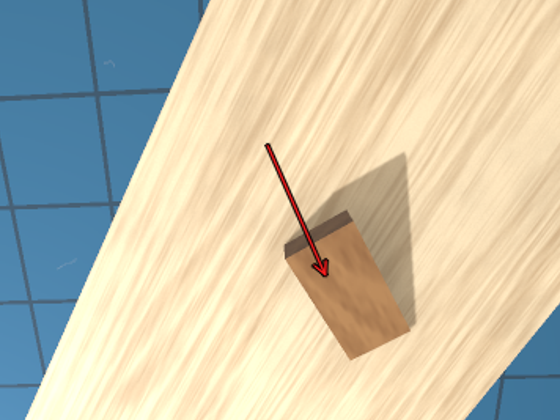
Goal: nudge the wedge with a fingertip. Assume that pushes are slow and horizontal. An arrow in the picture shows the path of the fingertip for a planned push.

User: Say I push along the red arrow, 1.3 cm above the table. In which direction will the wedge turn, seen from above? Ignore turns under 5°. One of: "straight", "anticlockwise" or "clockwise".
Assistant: anticlockwise
